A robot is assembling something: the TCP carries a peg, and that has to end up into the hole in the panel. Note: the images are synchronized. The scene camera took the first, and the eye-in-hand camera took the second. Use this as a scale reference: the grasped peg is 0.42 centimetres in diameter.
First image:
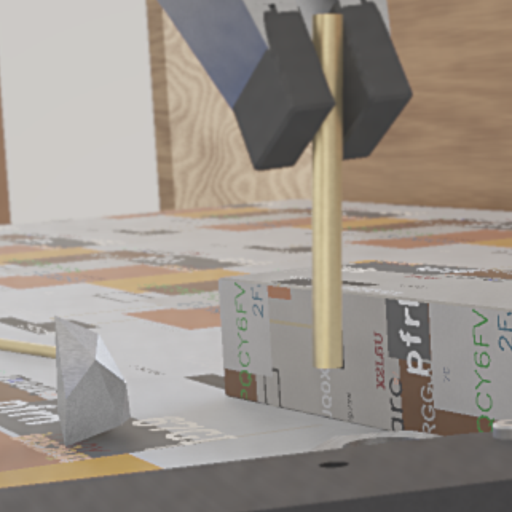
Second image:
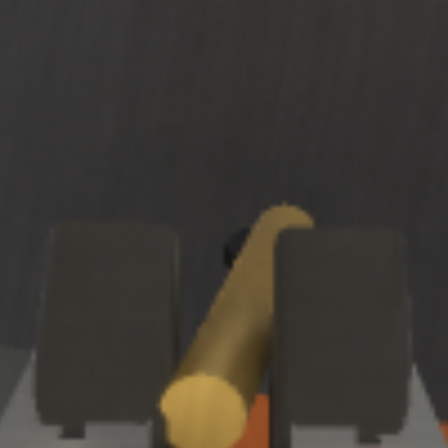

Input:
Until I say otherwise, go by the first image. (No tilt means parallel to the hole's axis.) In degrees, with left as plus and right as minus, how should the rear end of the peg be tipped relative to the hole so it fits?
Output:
+3°
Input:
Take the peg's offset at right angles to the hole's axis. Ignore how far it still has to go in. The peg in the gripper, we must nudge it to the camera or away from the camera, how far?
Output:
Away from the camera, 5.6 mm.
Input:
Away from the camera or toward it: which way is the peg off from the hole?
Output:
toward
